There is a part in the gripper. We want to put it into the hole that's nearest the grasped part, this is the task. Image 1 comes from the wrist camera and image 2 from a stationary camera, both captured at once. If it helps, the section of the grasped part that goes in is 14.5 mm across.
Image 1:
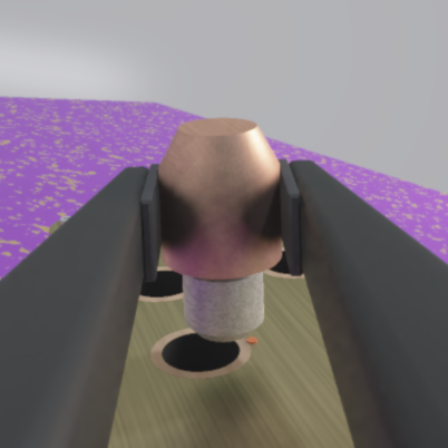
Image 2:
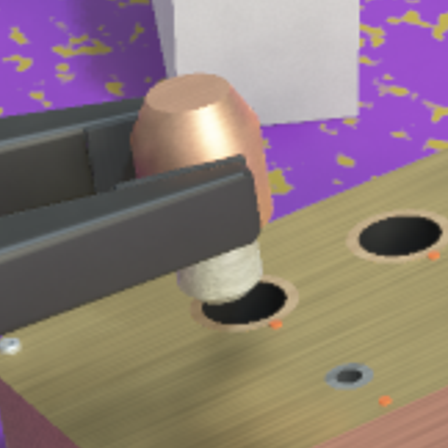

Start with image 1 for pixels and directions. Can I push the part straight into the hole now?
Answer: Not yet. Shift the part 4.5 mm left and 4.3 mm farther from the camera. Then slide it straight in.
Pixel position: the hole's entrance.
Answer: [200, 351]
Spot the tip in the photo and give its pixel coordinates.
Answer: [224, 327]
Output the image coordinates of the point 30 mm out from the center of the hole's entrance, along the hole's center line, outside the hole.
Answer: [194, 196]
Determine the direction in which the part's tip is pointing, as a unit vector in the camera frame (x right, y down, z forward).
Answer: [0.03, 0.99, 0.12]
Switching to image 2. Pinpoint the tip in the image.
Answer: [221, 287]
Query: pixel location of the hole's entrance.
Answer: [244, 302]
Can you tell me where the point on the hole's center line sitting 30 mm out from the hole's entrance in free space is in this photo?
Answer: [218, 149]
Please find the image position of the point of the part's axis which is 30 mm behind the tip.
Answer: [194, 132]
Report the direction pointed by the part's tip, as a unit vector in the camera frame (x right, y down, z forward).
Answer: [0.18, 0.89, 0.43]
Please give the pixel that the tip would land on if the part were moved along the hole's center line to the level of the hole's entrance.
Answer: [227, 321]
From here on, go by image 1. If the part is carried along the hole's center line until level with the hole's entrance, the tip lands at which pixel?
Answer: [225, 362]
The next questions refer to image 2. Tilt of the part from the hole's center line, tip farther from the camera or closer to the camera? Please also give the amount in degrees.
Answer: Farther, 0.4°
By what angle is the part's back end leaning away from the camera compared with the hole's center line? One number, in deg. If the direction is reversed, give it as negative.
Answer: -0.4
